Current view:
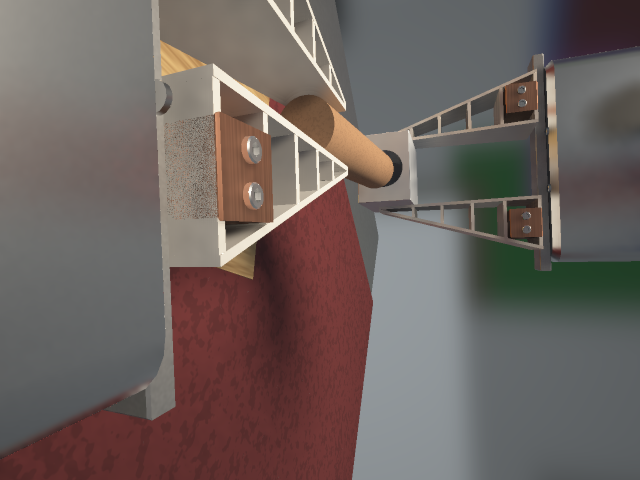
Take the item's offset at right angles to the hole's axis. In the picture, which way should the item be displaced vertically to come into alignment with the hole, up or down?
Up
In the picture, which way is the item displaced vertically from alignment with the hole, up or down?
Down
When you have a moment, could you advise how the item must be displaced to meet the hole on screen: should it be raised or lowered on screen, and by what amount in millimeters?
Raised, 2.5 mm
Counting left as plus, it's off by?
3.9 mm
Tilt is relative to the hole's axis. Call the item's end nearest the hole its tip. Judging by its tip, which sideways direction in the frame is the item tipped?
Right
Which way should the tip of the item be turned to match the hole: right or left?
Left
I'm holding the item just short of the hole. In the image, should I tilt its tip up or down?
Down
